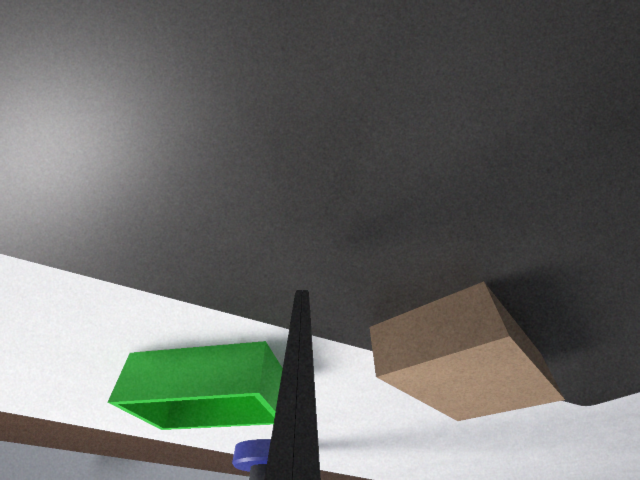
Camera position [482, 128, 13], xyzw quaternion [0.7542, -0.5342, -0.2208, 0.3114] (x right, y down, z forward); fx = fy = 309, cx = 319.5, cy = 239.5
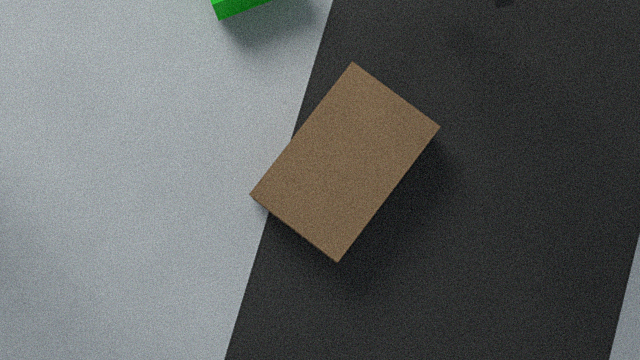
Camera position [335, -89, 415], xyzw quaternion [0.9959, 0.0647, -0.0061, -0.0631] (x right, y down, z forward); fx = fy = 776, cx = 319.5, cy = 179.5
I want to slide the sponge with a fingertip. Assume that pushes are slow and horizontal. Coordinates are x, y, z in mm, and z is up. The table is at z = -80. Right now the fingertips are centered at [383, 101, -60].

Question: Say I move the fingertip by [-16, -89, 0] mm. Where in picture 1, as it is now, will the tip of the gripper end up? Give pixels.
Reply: [461, 345]

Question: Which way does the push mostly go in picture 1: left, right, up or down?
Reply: right

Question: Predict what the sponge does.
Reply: It slides, and turns clockwise by about 5° (seen from above).
